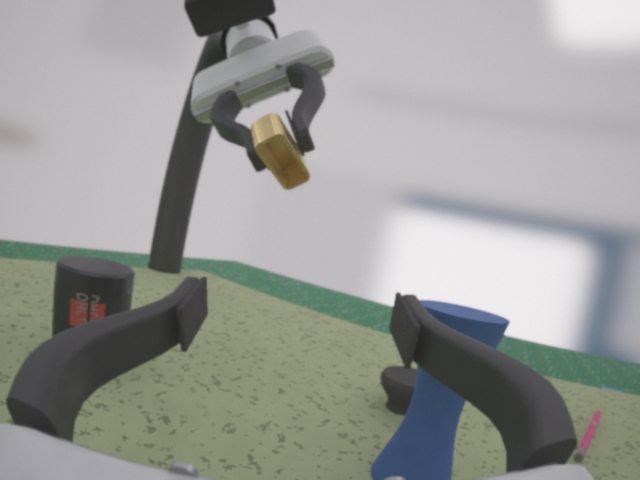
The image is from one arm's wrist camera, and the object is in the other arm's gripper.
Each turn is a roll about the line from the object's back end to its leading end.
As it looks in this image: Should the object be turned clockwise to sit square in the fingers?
yes
